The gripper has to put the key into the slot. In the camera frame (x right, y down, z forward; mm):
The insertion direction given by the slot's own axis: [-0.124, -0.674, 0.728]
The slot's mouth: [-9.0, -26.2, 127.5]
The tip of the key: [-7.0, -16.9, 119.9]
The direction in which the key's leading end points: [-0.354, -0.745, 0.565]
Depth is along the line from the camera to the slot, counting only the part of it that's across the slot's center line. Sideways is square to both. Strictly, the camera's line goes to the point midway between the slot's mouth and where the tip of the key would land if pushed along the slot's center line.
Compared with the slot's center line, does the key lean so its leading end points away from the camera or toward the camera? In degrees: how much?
Toward, 11°
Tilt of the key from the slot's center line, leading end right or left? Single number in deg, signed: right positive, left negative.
-13
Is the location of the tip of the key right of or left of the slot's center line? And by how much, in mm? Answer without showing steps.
Right, 0.4 mm
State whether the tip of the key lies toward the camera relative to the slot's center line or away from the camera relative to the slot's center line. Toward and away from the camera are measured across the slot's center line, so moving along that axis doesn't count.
Away
